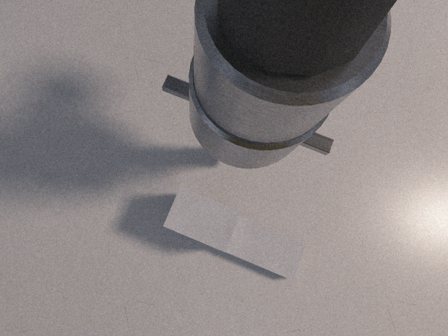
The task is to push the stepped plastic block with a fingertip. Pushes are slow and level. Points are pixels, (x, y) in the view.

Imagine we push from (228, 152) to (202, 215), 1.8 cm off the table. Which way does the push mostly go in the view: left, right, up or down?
down

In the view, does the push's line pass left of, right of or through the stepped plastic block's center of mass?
Left of it

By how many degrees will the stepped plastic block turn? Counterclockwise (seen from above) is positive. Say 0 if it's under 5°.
15
